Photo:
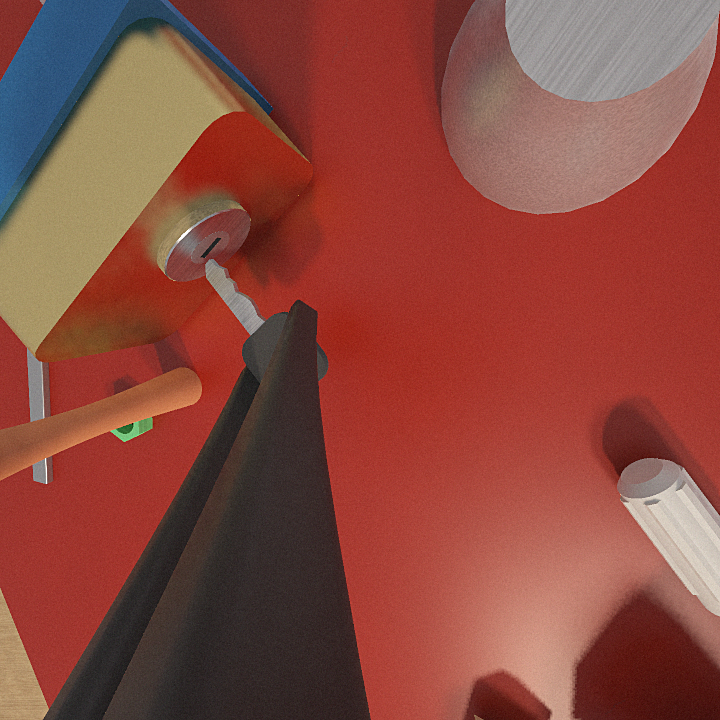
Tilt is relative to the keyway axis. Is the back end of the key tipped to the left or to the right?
left

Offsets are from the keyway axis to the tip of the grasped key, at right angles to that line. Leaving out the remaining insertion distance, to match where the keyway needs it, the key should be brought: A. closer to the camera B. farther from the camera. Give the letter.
A

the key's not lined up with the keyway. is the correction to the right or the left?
to the right

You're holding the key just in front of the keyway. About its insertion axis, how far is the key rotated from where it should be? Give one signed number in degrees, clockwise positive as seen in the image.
-9°

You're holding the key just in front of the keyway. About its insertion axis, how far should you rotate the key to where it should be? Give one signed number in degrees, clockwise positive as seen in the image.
+9°

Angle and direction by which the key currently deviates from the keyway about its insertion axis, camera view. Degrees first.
9° counterclockwise
